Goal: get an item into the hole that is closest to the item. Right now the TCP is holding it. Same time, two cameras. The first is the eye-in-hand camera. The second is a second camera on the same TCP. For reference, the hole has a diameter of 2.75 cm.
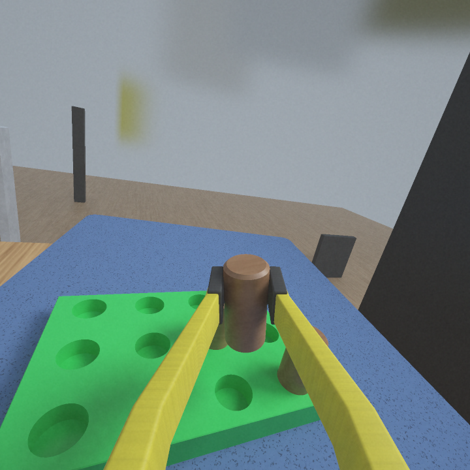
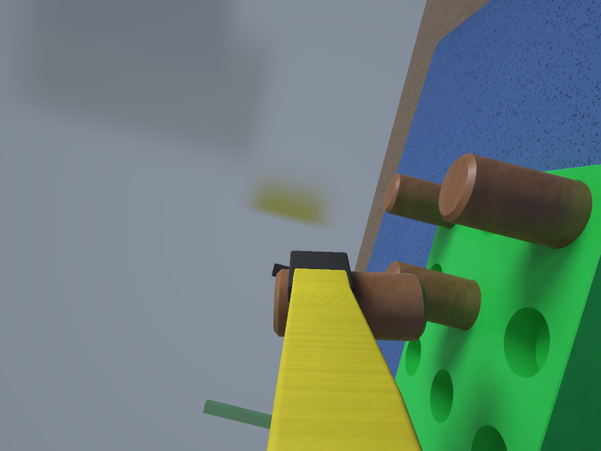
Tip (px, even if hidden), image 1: (245, 338)
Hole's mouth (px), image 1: (233, 391)
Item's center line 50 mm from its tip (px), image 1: (246, 276)
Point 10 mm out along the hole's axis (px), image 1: (236, 381)
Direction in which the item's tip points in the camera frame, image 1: [0.00, 0.91, 0.41]
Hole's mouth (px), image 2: (524, 341)
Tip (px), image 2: (417, 306)
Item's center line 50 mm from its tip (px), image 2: (296, 302)
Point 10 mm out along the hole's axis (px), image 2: (500, 335)
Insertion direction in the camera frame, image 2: [0.97, 0.24, 0.01]
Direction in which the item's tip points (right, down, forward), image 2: [1.00, 0.04, 0.00]
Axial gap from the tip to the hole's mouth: 42.5 mm
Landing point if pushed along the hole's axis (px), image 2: (517, 331)
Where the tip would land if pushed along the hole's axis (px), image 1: (233, 383)
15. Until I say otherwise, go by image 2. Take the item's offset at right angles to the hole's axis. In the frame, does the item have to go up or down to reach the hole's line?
It has to go down in the frame.
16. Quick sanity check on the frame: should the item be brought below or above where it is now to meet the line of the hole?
Below
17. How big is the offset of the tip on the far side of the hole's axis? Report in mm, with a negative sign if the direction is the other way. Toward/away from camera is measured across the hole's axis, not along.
+5.6
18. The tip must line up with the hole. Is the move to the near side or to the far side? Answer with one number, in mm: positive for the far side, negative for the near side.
-5.6
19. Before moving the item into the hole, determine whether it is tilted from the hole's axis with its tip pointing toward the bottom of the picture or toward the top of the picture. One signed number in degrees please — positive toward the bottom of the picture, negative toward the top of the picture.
-12
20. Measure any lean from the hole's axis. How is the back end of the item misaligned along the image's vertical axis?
Tilted down
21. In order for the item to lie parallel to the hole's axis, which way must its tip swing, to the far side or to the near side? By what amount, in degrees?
Far side, 2°
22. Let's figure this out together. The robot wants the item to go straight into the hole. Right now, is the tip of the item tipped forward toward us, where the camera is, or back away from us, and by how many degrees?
Forward toward us, 2 degrees.
